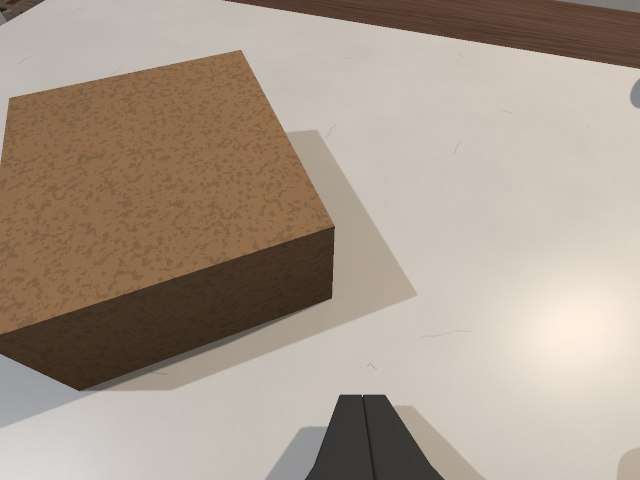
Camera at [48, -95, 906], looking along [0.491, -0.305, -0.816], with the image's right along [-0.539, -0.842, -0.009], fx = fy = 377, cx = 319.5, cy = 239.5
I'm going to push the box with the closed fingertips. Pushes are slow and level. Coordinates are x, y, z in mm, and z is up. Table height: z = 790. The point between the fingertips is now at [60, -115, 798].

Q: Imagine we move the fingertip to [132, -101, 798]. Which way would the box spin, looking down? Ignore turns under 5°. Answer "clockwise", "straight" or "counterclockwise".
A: straight
